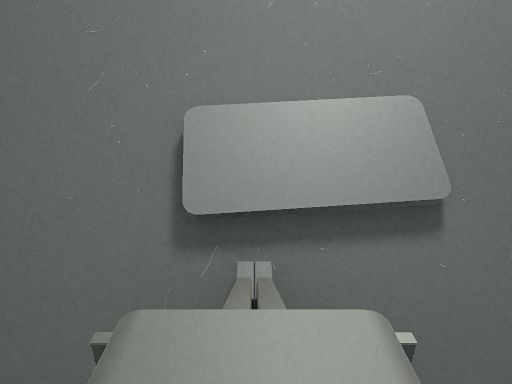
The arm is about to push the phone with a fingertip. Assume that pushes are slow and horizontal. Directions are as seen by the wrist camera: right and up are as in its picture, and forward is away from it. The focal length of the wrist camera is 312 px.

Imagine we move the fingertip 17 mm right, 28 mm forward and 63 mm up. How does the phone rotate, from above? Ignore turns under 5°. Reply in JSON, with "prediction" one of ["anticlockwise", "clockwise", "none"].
{"prediction": "clockwise"}

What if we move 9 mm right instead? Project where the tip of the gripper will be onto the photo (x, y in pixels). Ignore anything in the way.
[269, 266]

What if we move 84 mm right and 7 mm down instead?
[402, 278]
